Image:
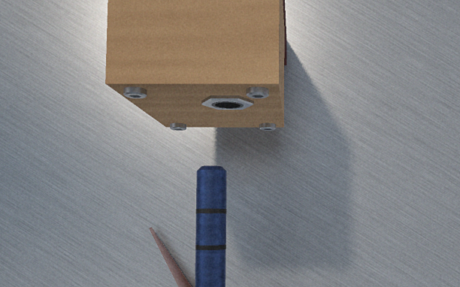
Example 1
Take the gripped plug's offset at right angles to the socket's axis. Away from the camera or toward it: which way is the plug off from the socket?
toward
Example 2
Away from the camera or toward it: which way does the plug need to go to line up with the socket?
away
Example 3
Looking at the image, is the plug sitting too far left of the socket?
Yes
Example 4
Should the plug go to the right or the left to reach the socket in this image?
The right
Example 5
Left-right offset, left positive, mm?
3.6 mm
